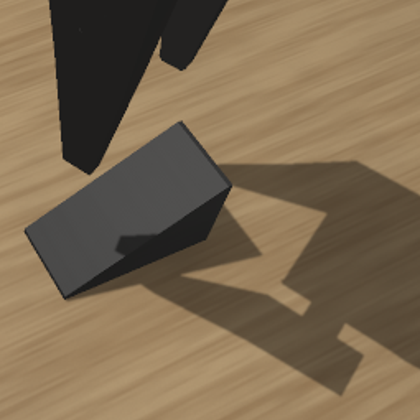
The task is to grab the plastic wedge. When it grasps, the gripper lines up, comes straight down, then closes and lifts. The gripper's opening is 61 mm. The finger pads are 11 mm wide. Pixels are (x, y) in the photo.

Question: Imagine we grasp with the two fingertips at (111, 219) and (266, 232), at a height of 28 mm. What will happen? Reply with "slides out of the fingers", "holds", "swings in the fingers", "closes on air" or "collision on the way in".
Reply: slides out of the fingers
